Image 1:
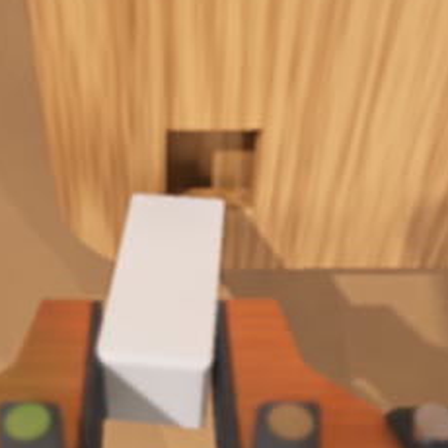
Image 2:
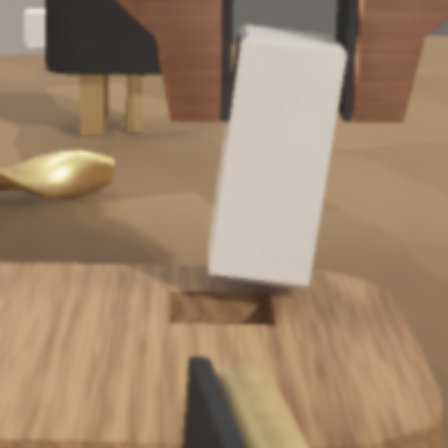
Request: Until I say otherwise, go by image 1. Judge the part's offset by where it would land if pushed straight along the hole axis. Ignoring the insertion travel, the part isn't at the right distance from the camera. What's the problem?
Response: It's too far from the camera.
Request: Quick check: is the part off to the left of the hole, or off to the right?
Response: It's off to the left.
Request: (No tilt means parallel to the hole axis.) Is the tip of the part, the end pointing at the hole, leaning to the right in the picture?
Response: Yes
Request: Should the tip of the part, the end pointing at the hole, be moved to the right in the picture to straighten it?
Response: No
